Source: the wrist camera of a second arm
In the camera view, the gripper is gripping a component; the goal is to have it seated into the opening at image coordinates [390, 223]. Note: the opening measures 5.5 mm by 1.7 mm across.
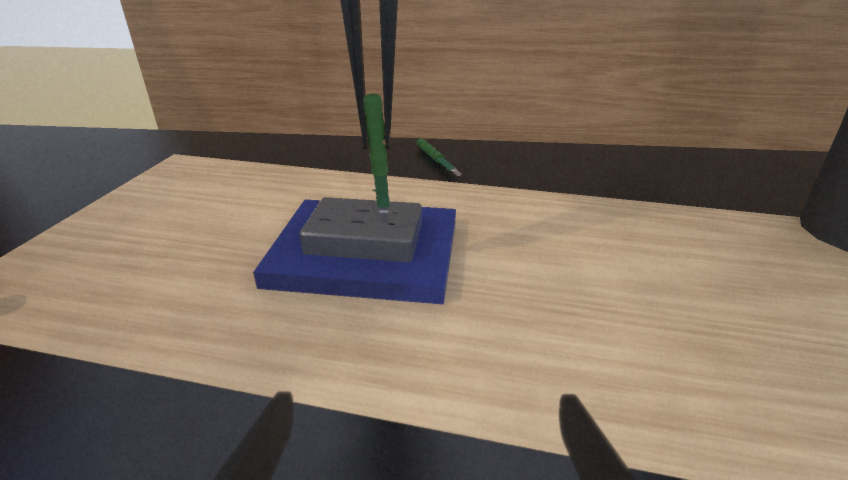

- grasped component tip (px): (385, 221)
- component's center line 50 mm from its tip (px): (377, 151)
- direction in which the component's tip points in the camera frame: [0.02, 0.70, 0.71]
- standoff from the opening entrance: 5.0 mm
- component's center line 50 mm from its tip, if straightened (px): (381, 141)
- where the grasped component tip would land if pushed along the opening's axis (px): (385, 229)
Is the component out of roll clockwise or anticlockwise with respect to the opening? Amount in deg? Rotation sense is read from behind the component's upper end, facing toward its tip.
Can't tell exactly from this view: probably between 33.0° clockwise and 21.0° anticlockwise. A closer look or another angle would help.
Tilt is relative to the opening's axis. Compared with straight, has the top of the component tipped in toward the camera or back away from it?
It has tipped 12.9 degrees in toward the camera.
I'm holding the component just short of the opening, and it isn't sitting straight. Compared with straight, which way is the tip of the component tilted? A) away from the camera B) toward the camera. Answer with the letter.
A
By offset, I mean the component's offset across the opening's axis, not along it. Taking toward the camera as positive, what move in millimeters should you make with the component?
-5.9 mm
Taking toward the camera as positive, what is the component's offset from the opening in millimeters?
5.9 mm
